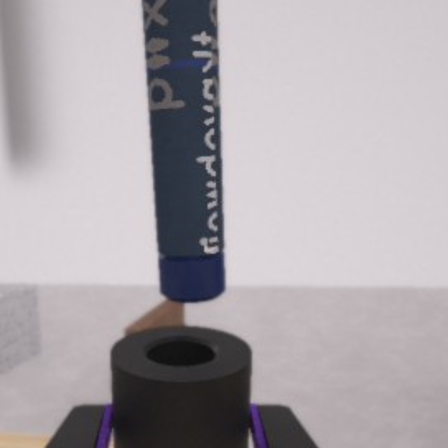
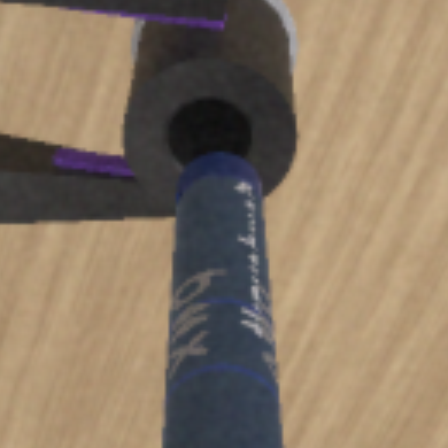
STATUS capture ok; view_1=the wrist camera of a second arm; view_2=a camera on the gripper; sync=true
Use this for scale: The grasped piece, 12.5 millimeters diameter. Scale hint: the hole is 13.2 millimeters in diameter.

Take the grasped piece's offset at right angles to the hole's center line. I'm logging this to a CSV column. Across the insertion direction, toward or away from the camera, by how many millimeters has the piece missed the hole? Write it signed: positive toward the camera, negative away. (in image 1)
-2.0

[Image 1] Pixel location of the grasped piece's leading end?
[193, 294]

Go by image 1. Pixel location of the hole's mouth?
[181, 350]

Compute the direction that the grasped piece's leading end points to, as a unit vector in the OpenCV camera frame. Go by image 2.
[0.01, -0.49, 0.87]

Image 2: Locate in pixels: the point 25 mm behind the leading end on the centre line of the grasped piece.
[220, 276]

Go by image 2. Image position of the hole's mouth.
[209, 140]

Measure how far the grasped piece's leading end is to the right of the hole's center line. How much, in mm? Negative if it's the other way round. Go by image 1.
2.2

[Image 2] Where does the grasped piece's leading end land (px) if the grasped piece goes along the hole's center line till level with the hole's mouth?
[220, 154]

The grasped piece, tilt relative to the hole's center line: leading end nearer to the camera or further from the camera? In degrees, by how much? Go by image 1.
1° nearer

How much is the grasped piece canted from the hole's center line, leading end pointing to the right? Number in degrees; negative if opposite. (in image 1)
3

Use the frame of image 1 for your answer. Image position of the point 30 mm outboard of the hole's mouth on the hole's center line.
[181, 193]

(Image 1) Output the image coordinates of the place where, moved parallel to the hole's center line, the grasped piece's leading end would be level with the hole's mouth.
[192, 346]

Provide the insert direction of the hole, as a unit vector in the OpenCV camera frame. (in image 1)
[0.00, 0.96, 0.28]

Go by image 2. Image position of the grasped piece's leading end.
[219, 187]

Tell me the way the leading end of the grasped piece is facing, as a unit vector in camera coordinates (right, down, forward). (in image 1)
[0.05, 0.96, 0.26]
